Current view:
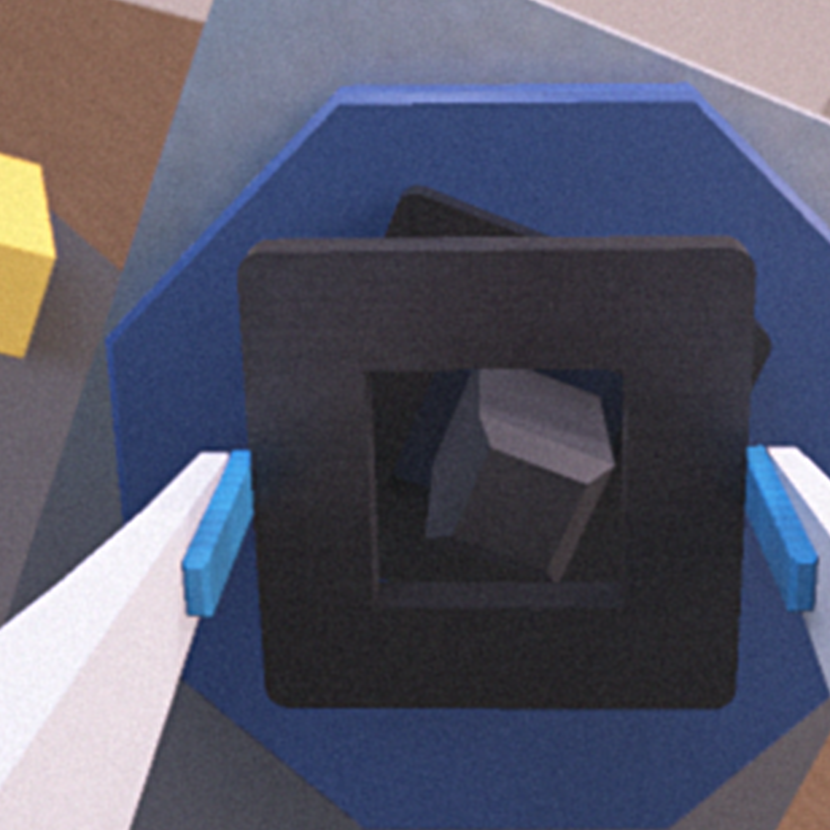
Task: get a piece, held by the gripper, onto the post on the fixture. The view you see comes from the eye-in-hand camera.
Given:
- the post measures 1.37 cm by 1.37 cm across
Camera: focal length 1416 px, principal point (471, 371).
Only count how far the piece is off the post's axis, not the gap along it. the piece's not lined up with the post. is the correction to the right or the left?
to the right
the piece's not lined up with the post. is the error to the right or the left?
to the left
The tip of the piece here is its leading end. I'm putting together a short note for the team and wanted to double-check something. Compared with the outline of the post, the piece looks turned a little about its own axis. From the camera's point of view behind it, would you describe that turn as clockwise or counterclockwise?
Counterclockwise
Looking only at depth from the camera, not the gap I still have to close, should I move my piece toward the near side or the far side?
Toward the far side.
